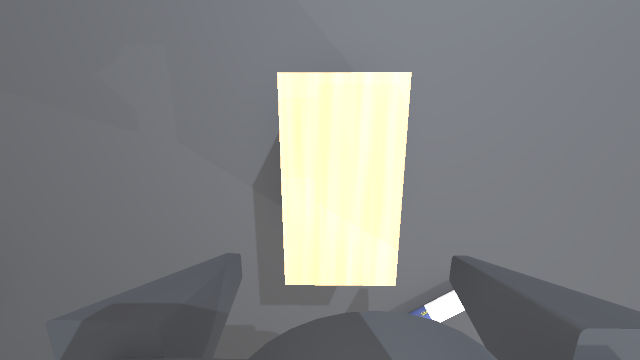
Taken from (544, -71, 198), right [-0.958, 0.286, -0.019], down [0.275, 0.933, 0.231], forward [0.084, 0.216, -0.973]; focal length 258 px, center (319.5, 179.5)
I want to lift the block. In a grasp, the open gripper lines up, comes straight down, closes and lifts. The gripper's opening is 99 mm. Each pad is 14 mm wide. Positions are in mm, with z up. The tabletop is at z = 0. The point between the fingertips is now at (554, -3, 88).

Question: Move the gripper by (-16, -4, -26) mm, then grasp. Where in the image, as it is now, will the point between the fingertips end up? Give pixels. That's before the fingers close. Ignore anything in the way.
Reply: (367, 228)

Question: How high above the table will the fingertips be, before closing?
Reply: 62 mm

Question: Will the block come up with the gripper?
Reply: Yes.

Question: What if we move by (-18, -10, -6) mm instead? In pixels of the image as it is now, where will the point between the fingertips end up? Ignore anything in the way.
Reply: (374, 233)

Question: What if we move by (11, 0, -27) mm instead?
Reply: (324, 245)

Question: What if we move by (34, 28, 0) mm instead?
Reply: (294, 331)

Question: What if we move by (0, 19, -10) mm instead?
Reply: (353, 287)

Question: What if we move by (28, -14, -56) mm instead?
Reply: (294, 214)

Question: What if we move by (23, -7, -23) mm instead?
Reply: (299, 243)

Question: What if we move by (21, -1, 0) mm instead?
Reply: (301, 275)

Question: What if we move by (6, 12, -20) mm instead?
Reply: (338, 267)
